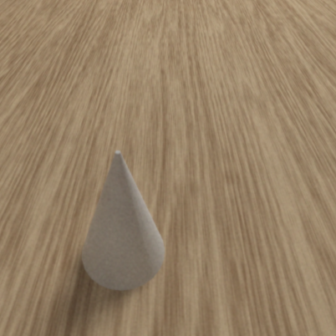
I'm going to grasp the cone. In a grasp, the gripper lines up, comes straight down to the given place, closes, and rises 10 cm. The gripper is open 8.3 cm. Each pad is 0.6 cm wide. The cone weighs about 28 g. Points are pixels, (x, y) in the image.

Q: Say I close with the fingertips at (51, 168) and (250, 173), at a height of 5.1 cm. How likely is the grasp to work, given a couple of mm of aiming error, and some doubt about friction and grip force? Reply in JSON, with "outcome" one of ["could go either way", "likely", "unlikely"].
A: {"outcome": "could go either way"}
